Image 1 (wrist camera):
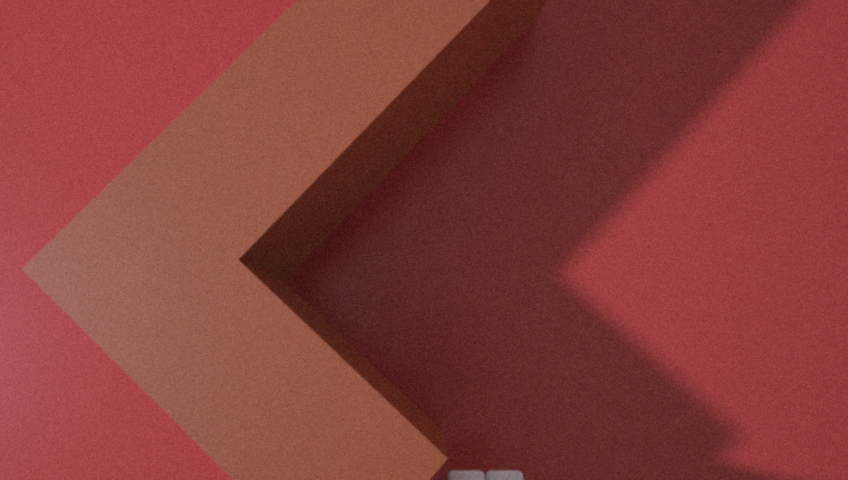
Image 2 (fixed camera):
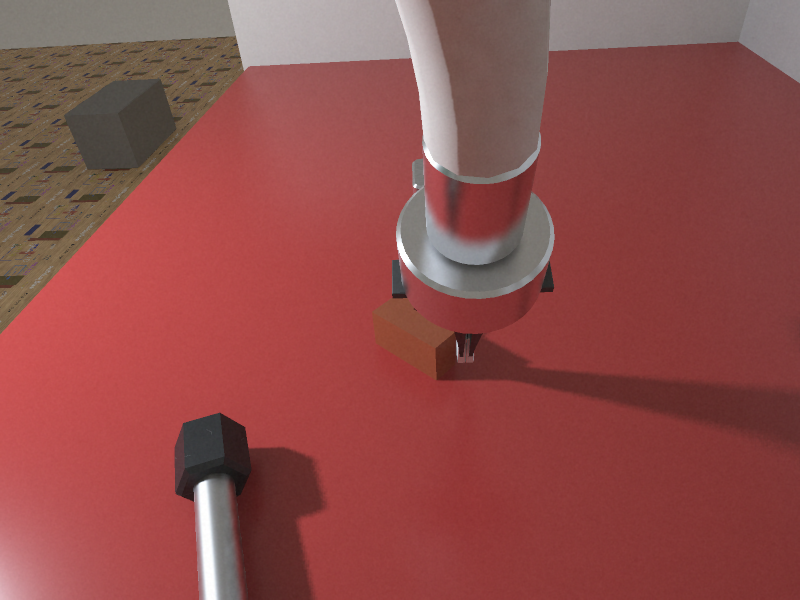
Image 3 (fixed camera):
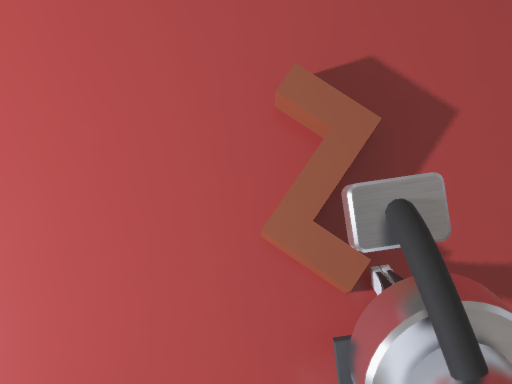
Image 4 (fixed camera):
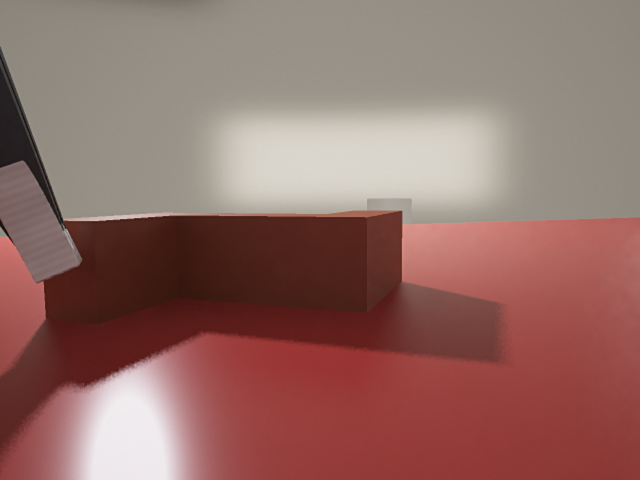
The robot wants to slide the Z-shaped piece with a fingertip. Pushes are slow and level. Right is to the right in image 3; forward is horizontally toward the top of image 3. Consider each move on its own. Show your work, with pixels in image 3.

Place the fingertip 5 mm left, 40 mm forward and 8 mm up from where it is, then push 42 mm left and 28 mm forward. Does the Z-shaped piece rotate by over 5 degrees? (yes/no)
Center of mass: (320, 178)
Path: (371, 210) to (304, 166)
Looking along the push, its line passes 1 mm left of the center of mass.
That leaves almost no lever to turn it.
Answer: no

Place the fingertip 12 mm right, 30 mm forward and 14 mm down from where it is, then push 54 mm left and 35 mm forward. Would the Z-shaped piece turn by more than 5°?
Center of mass: (320, 178)
Path: (393, 230) to (310, 178)
Looking along the push, its line passes 1 mm left of the center of mass.
That leaves almost no lever to turn it.
Answer: No.

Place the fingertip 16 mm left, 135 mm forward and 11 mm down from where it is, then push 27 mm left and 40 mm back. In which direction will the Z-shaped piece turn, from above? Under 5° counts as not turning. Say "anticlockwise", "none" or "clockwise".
Center of mass: (320, 178)
Path: (347, 75) to (307, 133)
Looking along the push, its line passes 24 mm right of the center of mass.
Pushing on the right turns it counterclockwise.
Answer: anticlockwise

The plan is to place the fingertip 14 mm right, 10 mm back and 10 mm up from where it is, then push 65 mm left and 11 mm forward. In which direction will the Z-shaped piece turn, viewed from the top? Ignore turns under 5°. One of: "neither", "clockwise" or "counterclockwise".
Center of mass: (320, 178)
Path: (406, 291) to (300, 272)
Looking along the push, its line passes 63 mm left of the center of mass.
Pushing on the left turns it clockwise.
Answer: clockwise
